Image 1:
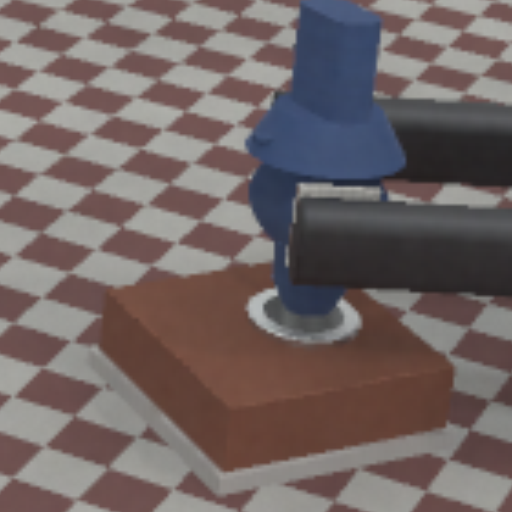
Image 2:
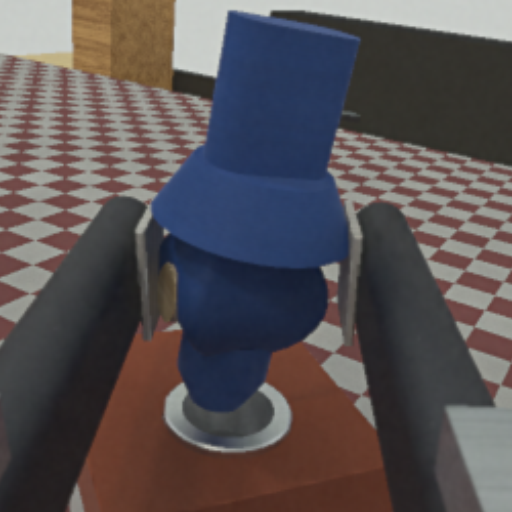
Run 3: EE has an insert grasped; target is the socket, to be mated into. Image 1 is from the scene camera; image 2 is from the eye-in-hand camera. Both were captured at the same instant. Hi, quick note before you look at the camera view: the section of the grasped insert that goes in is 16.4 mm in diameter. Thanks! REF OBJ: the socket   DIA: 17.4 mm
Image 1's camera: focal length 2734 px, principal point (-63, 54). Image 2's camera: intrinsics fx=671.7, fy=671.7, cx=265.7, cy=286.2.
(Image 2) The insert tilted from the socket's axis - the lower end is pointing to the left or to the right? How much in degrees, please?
6 deg left
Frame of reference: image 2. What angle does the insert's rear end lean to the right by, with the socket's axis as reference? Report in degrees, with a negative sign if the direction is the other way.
6
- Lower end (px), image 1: (307, 307)
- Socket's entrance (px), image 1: (303, 312)
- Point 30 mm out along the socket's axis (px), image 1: (321, 185)
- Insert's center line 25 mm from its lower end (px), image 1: (320, 196)
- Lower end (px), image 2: (216, 395)
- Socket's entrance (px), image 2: (228, 407)
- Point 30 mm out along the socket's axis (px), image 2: (242, 261)
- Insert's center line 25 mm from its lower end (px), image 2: (241, 275)
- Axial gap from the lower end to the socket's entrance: 2.6 mm
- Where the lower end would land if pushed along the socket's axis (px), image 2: (215, 406)
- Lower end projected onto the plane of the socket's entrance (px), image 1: (306, 318)
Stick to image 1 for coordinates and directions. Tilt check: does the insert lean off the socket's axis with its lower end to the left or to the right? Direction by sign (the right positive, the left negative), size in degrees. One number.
1
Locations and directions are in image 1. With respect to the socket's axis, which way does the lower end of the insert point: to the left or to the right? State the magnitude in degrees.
1 deg right
